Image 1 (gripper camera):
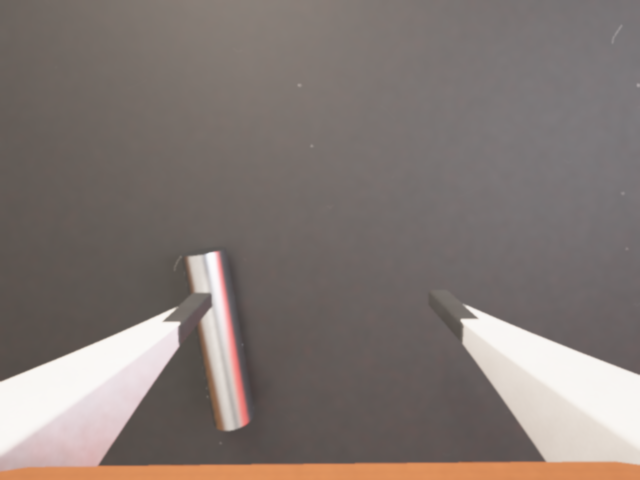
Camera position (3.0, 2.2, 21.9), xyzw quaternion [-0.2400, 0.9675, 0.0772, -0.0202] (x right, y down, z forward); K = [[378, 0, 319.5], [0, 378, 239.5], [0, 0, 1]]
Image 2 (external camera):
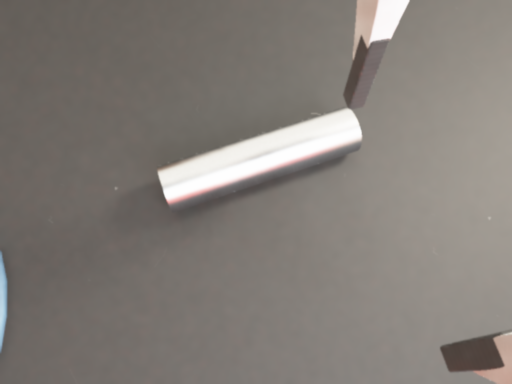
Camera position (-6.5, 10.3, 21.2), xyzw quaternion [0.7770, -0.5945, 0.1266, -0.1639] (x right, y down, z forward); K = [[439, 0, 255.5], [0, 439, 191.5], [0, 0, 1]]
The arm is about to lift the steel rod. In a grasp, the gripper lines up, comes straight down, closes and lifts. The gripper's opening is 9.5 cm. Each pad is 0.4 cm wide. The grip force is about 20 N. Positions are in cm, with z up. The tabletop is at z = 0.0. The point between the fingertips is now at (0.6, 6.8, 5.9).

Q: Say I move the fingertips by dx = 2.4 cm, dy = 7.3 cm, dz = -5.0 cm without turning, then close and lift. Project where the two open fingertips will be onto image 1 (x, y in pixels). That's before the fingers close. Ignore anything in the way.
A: (146, 360) and (306, 358)

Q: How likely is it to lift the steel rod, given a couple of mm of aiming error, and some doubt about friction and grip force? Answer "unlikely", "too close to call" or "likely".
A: likely

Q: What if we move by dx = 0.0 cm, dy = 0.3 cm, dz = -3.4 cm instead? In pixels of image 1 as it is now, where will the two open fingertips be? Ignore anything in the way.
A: (228, 284) and (406, 282)

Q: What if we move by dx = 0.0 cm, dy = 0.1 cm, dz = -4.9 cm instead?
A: (235, 274) and (403, 272)

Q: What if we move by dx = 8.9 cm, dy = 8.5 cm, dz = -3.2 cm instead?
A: (10, 341) and (187, 339)

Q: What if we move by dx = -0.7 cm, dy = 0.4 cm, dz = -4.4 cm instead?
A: (242, 286) and (413, 284)
